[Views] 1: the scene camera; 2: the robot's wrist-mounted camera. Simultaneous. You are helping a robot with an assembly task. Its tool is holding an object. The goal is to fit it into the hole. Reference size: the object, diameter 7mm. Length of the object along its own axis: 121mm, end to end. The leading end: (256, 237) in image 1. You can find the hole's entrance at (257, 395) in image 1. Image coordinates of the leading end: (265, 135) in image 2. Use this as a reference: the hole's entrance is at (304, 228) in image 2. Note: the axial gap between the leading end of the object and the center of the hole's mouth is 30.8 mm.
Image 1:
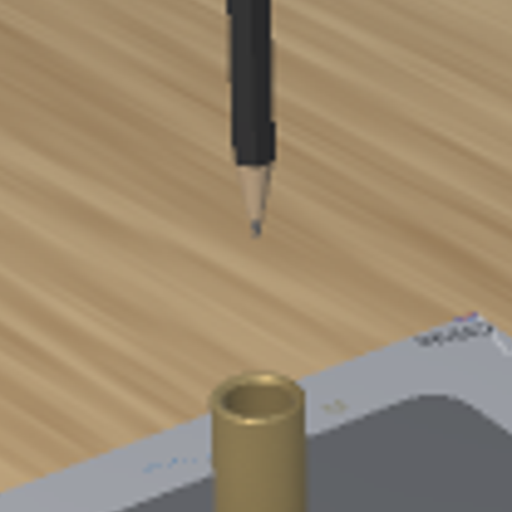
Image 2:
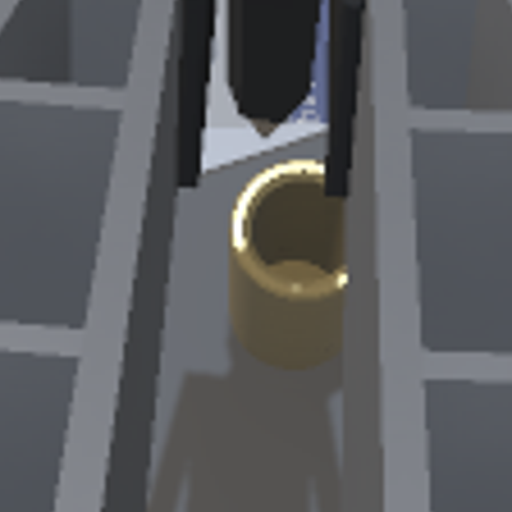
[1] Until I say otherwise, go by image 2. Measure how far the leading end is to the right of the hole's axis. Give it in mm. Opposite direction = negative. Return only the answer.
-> -4.4

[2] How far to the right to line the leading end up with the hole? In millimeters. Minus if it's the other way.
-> +4.4

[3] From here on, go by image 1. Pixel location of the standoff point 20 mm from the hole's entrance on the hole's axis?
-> (254, 284)

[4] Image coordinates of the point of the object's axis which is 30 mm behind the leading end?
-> (250, 57)

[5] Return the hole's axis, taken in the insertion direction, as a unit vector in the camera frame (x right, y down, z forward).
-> [0.00, 0.78, 0.62]

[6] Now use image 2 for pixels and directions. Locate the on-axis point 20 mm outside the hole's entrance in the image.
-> (311, 173)

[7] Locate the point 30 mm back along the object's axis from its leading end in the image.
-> (272, 16)

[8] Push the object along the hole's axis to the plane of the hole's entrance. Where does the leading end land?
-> (260, 224)

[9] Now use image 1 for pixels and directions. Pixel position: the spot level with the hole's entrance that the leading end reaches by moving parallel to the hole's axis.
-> (262, 410)
